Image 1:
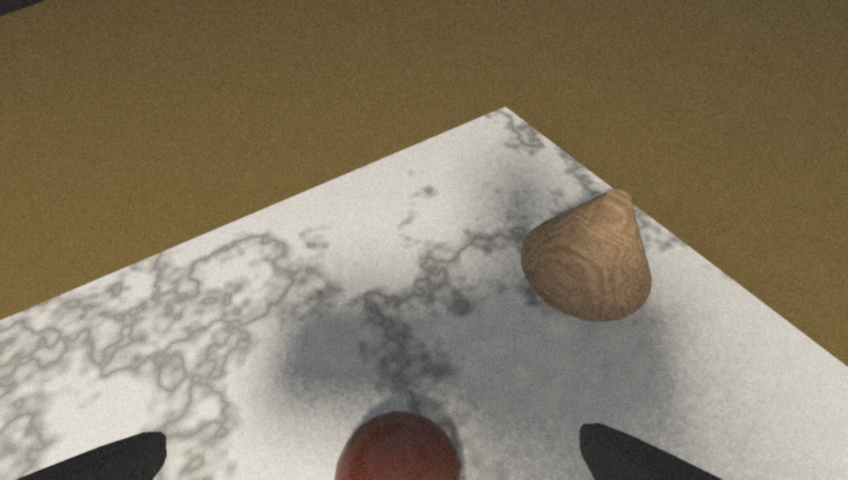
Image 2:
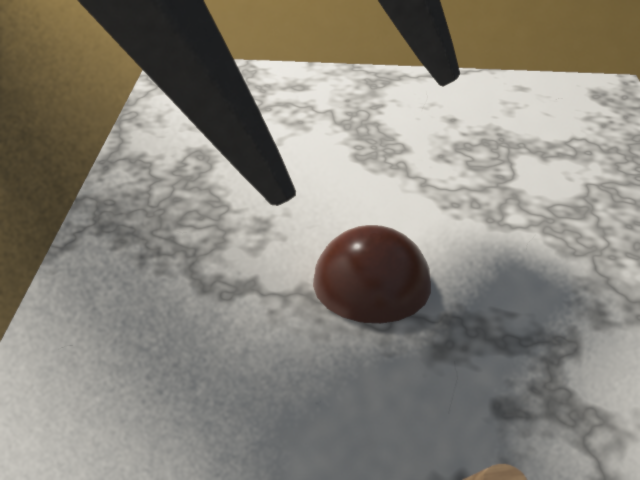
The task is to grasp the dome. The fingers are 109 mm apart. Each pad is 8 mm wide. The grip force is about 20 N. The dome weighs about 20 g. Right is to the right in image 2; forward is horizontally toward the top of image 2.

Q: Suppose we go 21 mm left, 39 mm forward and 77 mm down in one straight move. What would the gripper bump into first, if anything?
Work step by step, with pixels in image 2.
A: Path of the gripper's tip: (378, 134) to (319, 235)
Height above the table: 69 mm to -8 mm
After 78 mm, a finger hits the table at (387, 173).
Answer: The table
